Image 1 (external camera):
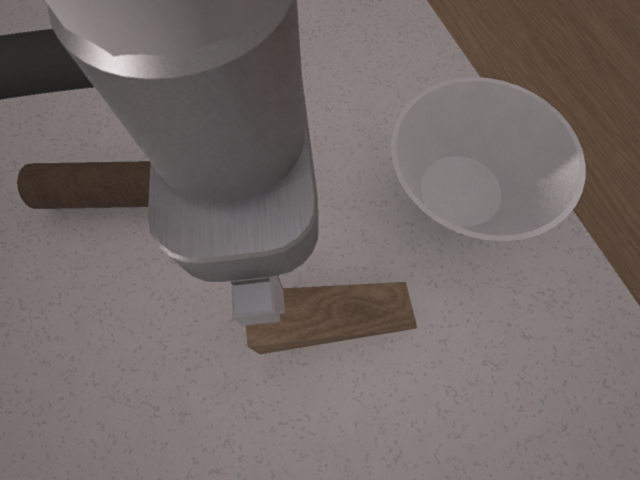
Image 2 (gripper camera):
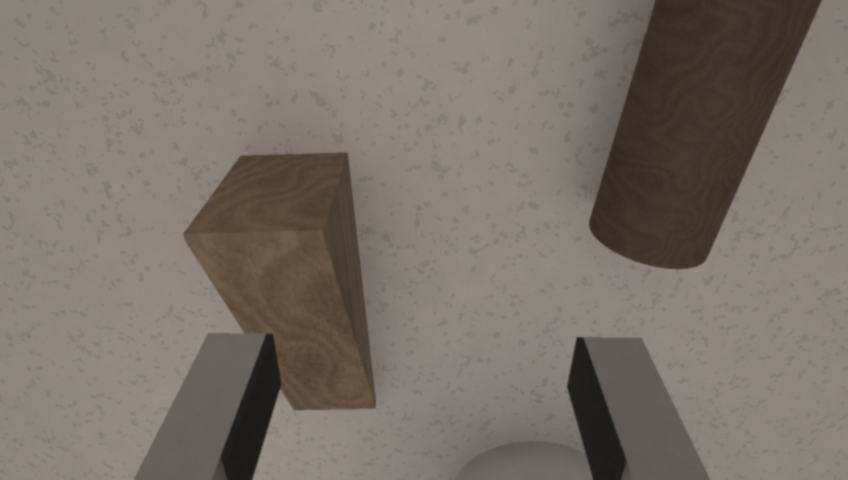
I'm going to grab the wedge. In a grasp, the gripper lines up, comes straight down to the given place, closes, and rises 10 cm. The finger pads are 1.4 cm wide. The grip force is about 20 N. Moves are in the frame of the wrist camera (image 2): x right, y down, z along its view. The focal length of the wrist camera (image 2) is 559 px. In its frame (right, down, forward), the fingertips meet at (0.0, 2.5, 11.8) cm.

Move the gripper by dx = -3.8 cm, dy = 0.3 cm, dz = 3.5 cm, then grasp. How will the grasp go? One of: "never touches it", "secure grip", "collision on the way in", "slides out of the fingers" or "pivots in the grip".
never touches it

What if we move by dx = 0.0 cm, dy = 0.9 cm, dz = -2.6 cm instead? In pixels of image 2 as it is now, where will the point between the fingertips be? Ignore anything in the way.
(424, 445)

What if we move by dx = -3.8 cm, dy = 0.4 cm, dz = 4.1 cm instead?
(289, 343)

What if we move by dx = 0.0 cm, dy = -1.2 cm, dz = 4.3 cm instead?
(424, 284)

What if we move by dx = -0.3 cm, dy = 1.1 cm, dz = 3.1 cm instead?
(413, 377)

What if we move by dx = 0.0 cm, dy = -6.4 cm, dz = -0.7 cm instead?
(424, 46)

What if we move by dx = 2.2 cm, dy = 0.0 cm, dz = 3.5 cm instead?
(505, 332)

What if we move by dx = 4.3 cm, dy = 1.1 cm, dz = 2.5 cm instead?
(592, 383)
